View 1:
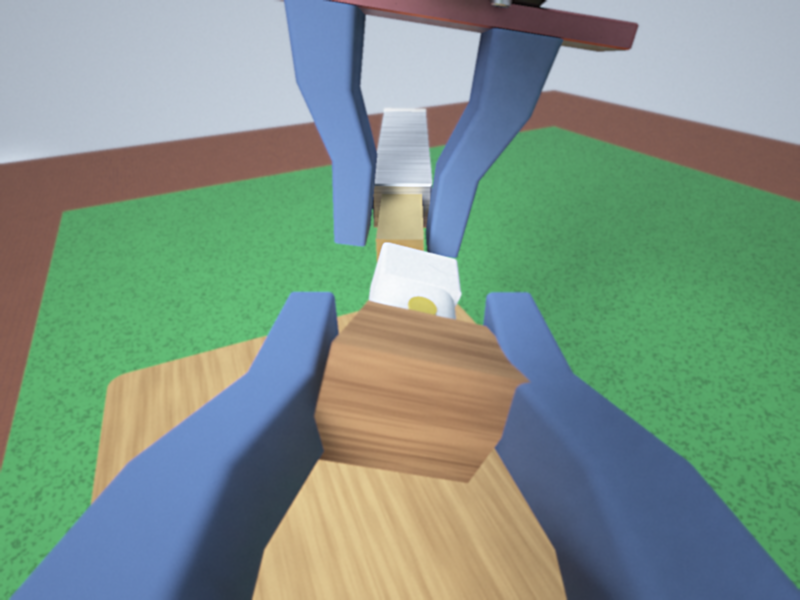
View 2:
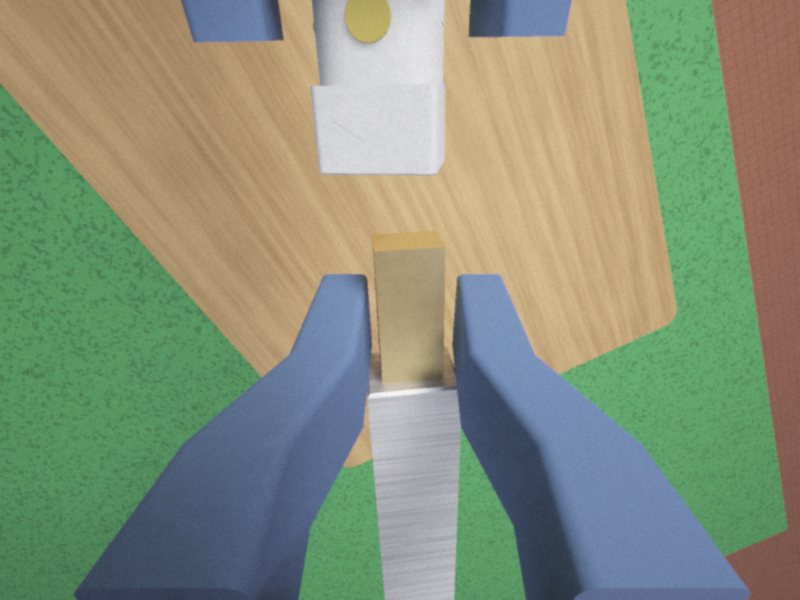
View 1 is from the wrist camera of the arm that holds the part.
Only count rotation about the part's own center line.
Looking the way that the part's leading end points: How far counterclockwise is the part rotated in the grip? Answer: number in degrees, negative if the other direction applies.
-16
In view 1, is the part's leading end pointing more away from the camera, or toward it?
Away
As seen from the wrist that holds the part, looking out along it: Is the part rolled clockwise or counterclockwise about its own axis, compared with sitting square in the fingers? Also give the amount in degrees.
Clockwise, 16°
